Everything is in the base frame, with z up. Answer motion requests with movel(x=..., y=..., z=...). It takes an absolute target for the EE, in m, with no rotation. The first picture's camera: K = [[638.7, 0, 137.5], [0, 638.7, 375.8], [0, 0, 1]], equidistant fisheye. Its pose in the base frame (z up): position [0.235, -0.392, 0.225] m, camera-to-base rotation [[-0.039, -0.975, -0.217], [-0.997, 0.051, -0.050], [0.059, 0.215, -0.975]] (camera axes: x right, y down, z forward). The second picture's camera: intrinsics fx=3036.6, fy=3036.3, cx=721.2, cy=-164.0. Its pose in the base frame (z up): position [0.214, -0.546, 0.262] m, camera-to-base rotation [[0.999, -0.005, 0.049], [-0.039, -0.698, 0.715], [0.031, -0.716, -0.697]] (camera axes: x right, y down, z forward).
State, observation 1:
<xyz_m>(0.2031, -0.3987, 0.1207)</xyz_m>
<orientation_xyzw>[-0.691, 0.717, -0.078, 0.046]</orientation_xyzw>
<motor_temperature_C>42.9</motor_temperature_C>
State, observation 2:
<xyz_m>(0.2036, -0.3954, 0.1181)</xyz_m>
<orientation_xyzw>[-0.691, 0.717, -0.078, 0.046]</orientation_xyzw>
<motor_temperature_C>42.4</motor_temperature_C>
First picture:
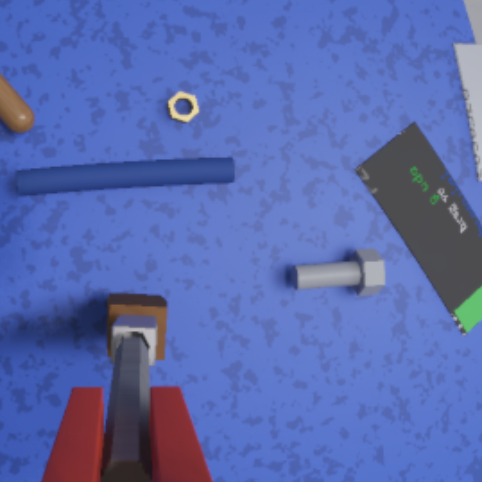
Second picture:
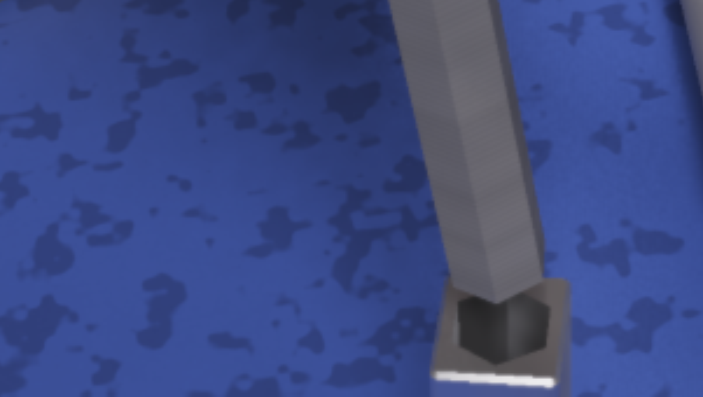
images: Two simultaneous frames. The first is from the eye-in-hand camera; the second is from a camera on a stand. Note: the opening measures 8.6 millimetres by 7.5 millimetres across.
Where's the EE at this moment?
(0.2036, -0.3954, 0.1181)

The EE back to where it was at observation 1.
movel(x=0.2031, y=-0.3987, z=0.1207)

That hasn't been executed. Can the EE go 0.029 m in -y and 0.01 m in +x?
movel(x=0.2136, y=-0.4244, z=0.1181)

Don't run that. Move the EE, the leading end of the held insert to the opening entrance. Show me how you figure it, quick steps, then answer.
Now at (0.2036, -0.3954, 0.1181)
Move by (0.0000, -0.0007, -0.0067)
x: 0.2036 + 0.0000 = 0.2036
y: -0.3954 - 0.0007 = -0.3961
z: 0.1181 - 0.0067 = 0.1114
Answer: movel(x=0.2036, y=-0.3961, z=0.1114)
